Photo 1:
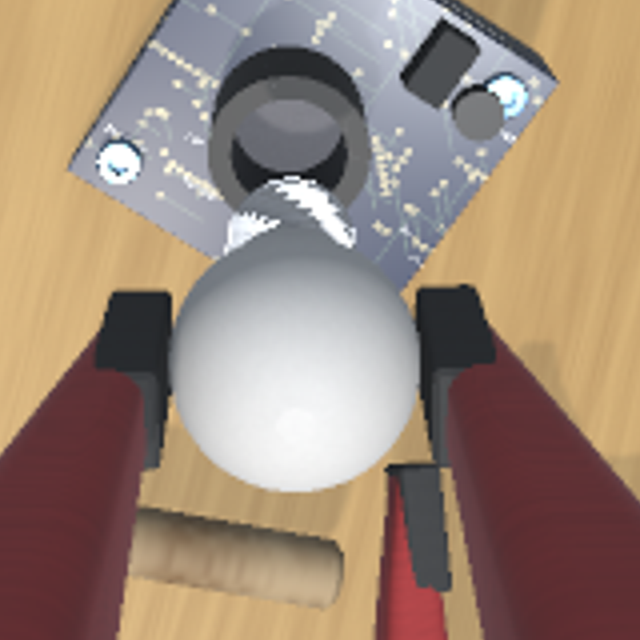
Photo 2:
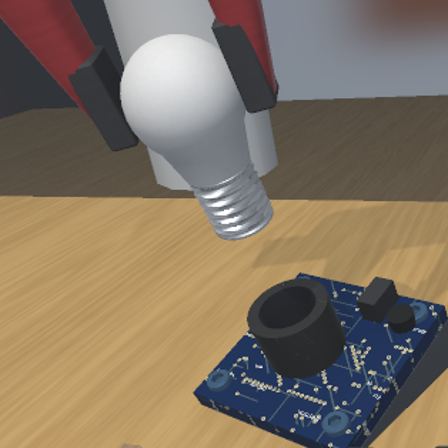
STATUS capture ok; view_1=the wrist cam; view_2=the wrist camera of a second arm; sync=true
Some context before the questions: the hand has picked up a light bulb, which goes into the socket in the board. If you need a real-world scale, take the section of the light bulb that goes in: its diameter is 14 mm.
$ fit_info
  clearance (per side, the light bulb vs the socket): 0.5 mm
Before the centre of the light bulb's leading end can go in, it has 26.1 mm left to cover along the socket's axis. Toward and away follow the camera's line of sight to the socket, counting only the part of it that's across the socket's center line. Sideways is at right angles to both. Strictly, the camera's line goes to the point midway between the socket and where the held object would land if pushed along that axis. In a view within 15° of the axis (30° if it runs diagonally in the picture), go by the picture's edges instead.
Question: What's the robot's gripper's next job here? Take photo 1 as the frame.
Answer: It's lined up and straight, so guide it straight in.
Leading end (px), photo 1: (291, 235)
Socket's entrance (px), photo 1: (289, 155)
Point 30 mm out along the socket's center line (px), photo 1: (290, 248)
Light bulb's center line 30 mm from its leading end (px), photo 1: (294, 367)
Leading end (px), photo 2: (245, 221)
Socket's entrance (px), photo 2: (287, 306)
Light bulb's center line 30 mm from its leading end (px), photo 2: (181, 93)
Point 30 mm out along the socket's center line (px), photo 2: (237, 207)
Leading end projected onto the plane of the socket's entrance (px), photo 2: (287, 307)
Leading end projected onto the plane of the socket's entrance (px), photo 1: (289, 155)
